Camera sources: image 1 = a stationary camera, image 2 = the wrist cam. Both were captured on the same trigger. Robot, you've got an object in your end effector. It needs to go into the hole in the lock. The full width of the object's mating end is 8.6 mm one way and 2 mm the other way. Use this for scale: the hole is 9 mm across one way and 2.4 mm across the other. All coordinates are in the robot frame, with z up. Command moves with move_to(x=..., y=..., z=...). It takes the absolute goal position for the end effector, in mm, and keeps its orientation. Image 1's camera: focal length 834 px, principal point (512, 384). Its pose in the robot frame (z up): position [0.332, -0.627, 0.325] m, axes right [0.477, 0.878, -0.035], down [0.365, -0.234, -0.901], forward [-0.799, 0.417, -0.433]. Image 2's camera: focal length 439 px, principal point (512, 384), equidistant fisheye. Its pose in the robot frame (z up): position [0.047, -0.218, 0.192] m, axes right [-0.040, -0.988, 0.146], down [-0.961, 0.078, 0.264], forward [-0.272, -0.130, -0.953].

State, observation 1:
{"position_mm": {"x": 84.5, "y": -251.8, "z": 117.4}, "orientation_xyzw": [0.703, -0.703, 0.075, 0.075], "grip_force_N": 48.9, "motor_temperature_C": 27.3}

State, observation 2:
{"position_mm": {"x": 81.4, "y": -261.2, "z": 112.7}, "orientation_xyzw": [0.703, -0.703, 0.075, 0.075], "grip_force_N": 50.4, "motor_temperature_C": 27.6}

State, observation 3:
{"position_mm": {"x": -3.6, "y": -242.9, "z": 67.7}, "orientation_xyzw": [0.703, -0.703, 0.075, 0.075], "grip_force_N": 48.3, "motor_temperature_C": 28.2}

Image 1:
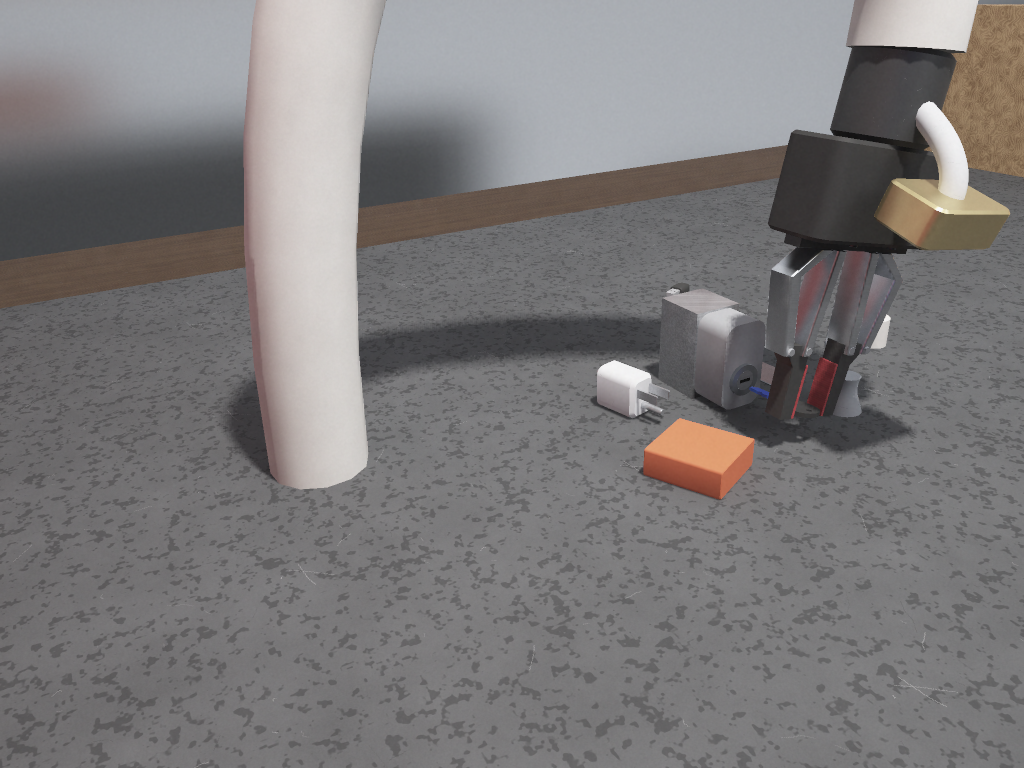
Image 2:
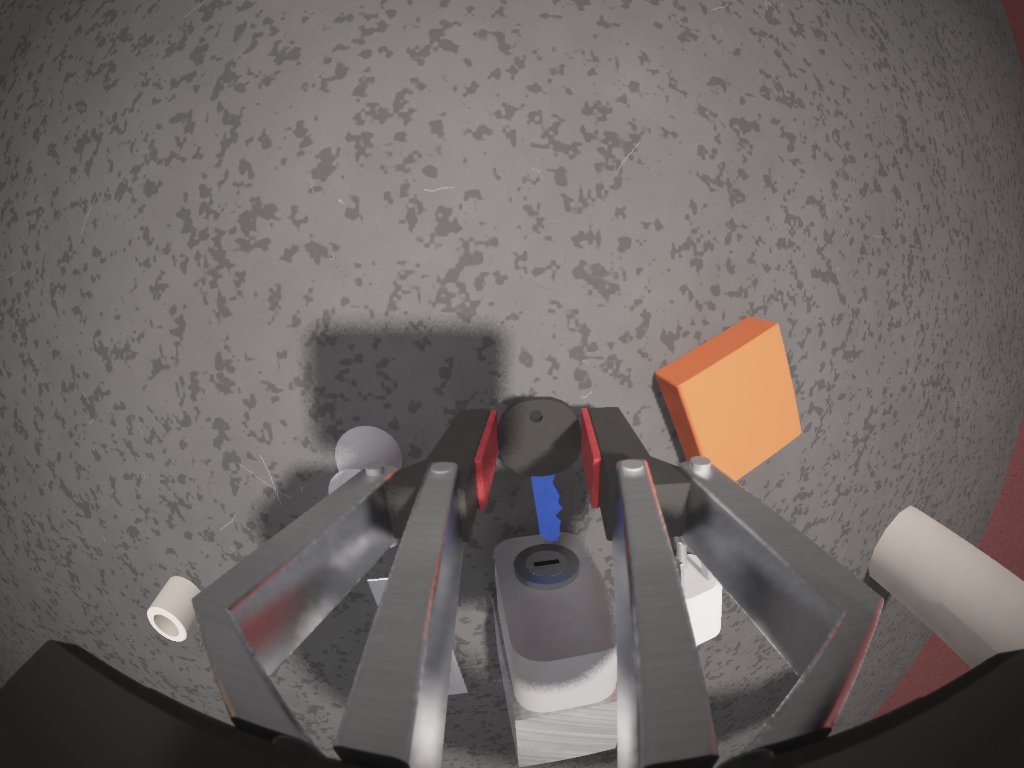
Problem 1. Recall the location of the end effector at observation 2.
{"x": 81.4, "y": -261.2, "z": 112.7}
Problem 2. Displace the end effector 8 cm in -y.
move_to(x=-3.6, y=-322.9, z=67.7)
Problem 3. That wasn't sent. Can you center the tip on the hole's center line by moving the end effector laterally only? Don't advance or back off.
move_to(x=-3.6, y=-240.0, z=69.2)
